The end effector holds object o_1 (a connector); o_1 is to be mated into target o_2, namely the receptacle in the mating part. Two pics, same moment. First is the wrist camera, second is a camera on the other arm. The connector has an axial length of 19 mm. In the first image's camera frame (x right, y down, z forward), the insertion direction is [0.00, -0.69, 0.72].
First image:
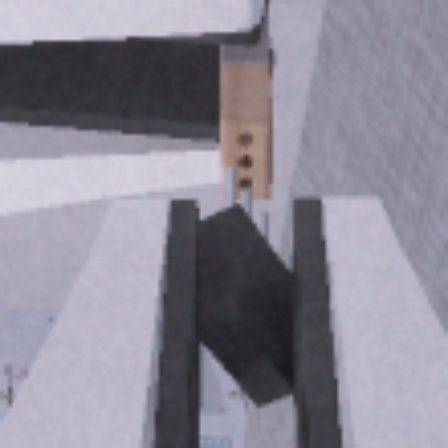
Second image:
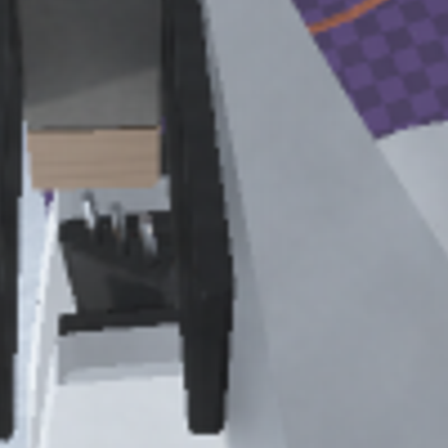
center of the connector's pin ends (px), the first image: (246, 194)
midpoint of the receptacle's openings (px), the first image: (246, 162)
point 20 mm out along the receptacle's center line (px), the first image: (248, 344)
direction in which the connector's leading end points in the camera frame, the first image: [0.01, -0.61, 0.79]
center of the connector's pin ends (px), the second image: (116, 207)
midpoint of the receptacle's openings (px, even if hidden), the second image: (94, 167)
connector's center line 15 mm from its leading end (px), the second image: (134, 301)
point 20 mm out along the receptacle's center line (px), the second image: (97, 299)
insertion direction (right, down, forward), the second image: [0.00, -0.68, -0.73]
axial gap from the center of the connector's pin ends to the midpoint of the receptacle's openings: 5.7 mm
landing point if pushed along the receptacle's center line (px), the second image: (115, 166)
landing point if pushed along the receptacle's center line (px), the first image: (246, 148)

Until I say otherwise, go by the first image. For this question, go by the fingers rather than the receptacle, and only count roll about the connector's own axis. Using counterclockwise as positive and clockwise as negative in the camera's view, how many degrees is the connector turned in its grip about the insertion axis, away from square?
+30°

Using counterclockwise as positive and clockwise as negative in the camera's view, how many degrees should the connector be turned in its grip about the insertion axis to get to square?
-30°

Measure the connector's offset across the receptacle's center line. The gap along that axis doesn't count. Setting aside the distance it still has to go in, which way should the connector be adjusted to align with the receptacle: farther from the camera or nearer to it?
Farther

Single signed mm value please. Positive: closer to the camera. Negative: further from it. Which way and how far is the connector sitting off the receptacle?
1.6

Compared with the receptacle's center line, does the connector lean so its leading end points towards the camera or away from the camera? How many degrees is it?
away, 6°

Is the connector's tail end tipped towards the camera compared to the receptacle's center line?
yes

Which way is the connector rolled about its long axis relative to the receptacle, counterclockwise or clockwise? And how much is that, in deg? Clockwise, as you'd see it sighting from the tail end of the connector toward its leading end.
counterclockwise, 30°

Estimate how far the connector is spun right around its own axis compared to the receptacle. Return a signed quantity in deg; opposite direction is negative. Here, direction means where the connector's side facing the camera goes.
-30

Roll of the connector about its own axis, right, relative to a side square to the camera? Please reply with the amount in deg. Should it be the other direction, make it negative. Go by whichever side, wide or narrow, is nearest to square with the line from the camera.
-30

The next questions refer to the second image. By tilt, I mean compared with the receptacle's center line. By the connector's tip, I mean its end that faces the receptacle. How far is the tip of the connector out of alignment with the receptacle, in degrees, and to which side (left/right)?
6 degrees, left

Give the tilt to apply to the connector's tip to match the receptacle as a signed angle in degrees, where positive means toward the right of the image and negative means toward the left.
+6°
